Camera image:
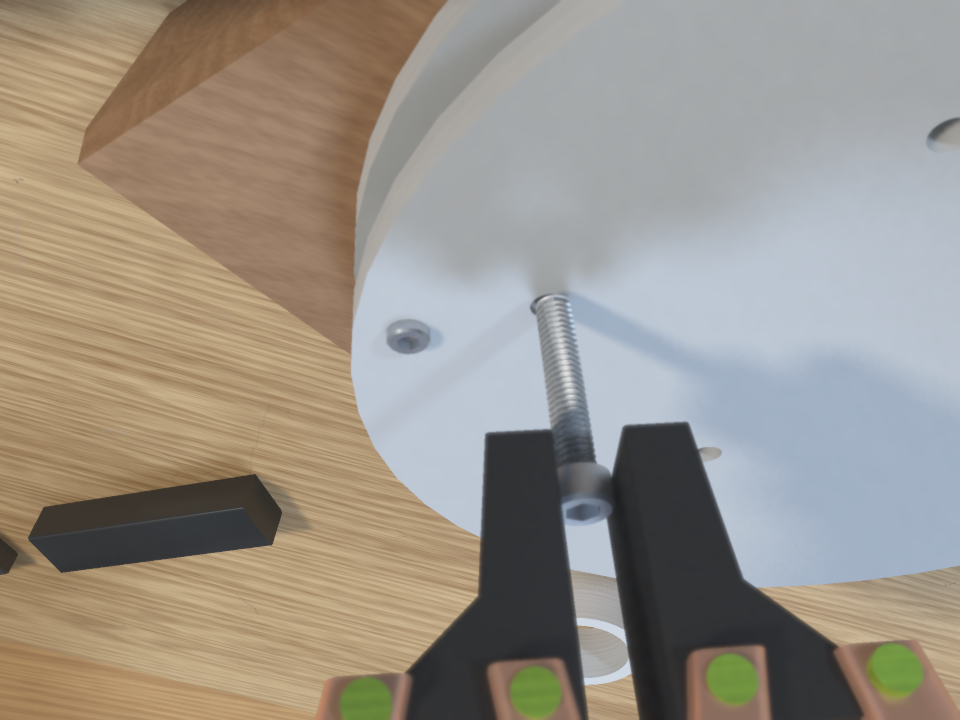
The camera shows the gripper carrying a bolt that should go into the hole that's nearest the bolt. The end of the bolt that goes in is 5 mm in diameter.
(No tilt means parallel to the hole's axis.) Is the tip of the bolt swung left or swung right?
It's swung left.
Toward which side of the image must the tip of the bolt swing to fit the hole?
Right
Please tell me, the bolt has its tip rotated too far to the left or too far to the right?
Too far to the left.
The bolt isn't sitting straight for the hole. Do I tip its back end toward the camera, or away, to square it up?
Away
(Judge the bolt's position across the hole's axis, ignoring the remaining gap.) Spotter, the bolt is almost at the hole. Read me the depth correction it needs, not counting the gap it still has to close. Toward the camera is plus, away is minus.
-2.3 mm
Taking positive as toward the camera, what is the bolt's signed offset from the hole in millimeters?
+2.3 mm
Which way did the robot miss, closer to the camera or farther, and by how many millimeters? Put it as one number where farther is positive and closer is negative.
-2.3 mm
